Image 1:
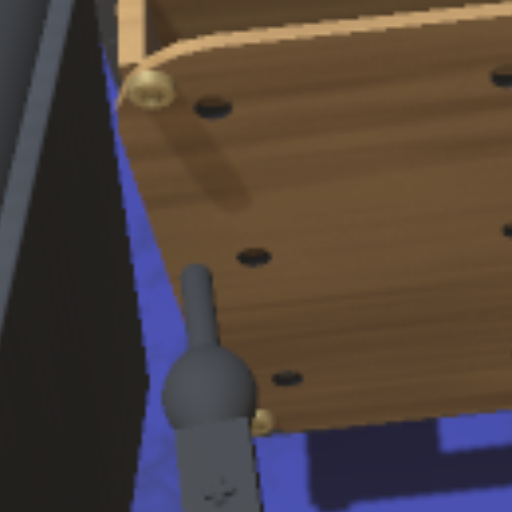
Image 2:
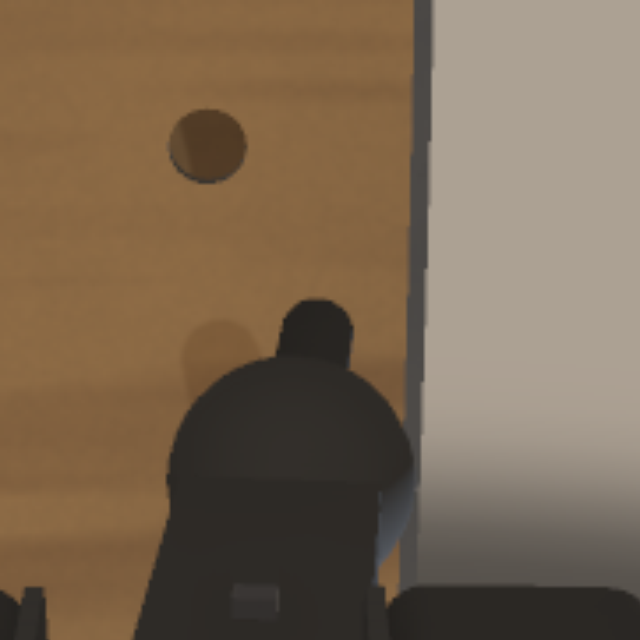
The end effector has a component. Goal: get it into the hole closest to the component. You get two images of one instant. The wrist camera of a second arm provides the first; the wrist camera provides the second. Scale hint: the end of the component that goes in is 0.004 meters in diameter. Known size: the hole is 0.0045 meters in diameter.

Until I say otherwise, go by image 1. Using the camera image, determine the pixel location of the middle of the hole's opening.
(254, 257)

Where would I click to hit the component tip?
(195, 271)

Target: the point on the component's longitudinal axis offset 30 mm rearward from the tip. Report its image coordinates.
(218, 463)

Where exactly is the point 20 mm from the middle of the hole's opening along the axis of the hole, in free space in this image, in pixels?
(259, 390)

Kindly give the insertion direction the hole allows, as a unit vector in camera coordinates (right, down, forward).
[-0.08, -0.86, 0.50]

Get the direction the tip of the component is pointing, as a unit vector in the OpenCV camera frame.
[-0.16, -0.77, 0.62]

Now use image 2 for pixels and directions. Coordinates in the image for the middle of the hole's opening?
(207, 146)

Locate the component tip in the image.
(318, 326)

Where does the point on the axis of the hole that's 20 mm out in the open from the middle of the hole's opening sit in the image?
(197, 198)

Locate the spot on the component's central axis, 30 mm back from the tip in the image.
(273, 580)

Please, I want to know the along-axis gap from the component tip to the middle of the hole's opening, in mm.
7 mm

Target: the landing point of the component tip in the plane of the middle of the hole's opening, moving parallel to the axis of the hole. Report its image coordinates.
(314, 298)

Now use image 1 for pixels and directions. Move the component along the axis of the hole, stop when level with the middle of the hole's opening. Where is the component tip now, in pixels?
(194, 222)

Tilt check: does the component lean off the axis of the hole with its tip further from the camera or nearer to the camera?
further

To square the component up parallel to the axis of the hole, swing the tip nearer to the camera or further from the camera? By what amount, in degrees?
nearer, 9°

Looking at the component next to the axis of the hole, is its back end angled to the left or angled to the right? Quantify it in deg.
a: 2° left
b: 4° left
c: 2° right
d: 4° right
d

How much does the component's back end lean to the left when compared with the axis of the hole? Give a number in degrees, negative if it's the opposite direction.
-4

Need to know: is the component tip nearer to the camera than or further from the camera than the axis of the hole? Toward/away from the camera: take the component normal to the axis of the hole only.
nearer

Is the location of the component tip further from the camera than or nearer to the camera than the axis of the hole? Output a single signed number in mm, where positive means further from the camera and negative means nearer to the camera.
-8

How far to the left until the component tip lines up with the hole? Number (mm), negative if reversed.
-7

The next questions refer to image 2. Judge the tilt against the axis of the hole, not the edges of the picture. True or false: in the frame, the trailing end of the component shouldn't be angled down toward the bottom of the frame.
True

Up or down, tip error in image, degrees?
Up 8°

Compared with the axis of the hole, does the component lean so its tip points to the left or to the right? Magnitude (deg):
right, 5°

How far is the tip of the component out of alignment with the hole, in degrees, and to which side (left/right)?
5 degrees, right

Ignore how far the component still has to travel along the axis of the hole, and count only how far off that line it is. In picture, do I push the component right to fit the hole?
No

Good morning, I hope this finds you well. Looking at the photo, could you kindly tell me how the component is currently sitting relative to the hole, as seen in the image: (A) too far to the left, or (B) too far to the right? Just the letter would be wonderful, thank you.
B

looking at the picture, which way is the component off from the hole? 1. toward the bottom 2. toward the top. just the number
1

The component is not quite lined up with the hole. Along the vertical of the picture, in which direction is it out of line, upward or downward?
Downward
